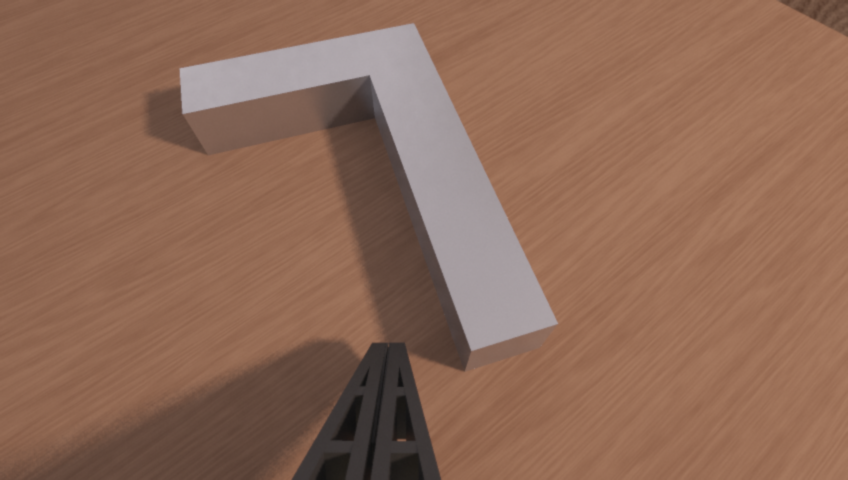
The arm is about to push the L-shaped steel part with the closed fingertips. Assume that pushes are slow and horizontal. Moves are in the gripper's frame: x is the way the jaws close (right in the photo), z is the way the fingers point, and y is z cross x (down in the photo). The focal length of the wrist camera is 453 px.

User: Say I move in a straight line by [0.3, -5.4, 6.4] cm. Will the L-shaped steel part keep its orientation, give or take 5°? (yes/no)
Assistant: no

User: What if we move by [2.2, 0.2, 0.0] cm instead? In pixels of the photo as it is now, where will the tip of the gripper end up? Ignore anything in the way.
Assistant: [464, 362]
